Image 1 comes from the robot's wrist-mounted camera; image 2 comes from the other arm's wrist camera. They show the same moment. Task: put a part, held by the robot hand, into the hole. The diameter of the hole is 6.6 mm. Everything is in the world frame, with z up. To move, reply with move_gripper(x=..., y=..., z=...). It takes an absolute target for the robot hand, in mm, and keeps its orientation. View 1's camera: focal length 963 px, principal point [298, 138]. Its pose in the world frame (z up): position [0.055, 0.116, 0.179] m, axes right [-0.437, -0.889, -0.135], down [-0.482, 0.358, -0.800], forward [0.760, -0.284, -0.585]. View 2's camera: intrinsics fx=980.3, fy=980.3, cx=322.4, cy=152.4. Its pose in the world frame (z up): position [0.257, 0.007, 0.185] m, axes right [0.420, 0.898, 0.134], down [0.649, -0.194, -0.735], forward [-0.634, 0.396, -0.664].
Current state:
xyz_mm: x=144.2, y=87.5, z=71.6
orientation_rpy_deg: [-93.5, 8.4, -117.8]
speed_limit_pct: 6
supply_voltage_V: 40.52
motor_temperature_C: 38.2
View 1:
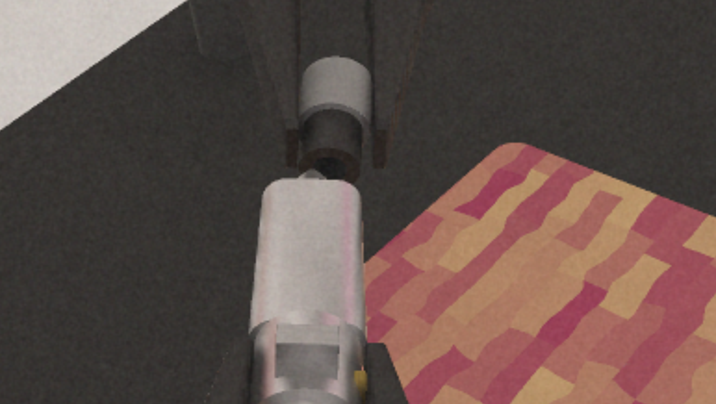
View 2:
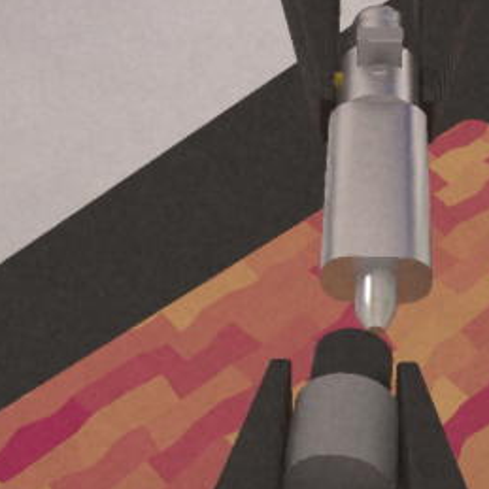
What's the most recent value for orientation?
[-93.5, 8.4, -117.8]
